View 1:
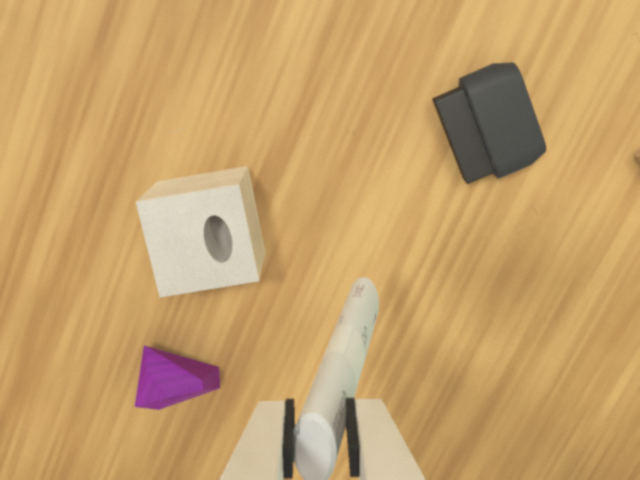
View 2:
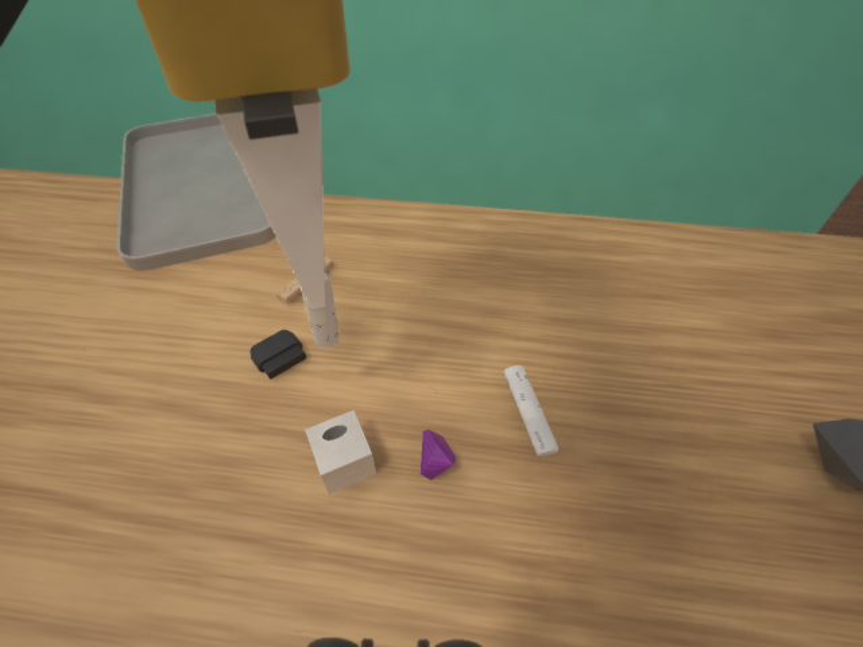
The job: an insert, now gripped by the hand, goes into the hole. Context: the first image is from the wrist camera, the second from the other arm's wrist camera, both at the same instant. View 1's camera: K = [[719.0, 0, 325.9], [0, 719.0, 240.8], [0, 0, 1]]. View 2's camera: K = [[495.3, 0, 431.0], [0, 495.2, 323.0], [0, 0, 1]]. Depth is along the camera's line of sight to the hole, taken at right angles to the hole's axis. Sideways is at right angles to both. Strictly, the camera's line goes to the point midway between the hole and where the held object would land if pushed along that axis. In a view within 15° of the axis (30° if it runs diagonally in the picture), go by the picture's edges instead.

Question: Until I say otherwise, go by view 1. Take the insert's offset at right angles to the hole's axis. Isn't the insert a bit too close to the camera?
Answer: No
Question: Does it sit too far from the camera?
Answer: Yes.
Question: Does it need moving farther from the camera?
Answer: No.
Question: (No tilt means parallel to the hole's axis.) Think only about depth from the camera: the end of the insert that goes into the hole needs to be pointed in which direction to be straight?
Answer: Away from the camera
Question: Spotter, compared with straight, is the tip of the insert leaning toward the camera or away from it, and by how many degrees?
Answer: Toward the camera, 4°
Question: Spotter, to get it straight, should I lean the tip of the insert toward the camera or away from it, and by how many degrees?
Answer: Away from the camera, 4°
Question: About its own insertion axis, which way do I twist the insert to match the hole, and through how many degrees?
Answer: Counterclockwise, through 9 degrees.
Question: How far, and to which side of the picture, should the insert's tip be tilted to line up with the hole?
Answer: 11° to the left
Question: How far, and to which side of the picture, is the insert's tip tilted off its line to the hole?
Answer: 11° to the right
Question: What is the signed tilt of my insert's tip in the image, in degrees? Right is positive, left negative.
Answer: 11°
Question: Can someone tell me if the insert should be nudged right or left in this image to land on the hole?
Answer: It should be nudged left.
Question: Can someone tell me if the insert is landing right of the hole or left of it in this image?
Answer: It's landing right of it.
